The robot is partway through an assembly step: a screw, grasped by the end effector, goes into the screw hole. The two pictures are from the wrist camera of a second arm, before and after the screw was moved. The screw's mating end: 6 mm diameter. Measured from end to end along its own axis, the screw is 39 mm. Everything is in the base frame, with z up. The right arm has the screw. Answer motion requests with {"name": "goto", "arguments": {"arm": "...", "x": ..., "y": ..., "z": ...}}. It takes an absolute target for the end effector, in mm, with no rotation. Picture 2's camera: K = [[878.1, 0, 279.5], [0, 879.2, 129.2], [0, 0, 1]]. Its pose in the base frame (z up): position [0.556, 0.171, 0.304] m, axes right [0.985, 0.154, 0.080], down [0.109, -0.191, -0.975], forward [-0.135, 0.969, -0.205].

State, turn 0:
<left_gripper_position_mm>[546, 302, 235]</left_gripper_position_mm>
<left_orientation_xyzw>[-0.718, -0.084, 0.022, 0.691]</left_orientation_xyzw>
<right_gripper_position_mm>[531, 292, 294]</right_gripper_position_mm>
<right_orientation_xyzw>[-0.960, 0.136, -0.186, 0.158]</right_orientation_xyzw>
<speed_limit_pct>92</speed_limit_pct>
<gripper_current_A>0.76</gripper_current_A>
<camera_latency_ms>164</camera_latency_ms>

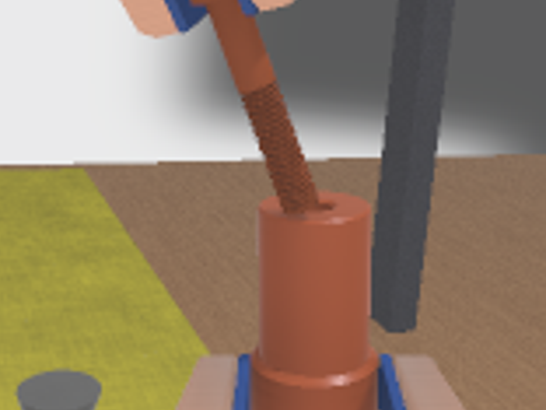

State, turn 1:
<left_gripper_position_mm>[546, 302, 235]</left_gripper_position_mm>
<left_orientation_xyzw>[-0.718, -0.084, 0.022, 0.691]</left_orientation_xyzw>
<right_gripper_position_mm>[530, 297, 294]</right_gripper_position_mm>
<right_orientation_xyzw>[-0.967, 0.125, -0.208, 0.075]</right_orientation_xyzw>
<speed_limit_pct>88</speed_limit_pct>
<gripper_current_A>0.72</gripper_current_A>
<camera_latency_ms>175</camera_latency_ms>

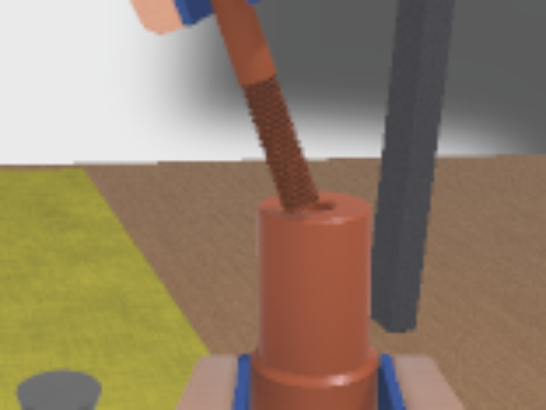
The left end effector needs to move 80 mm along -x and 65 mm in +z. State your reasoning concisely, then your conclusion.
Now at [546, 302, 235]
Move by [-80, 0, 65]
x: 546 - 80 = 466
y: 302 + 0 = 302
z: 235 + 65 = 300
Answer: {"name": "goto", "arguments": {"arm": "left", "x": 466, "y": 302, "z": 300}}
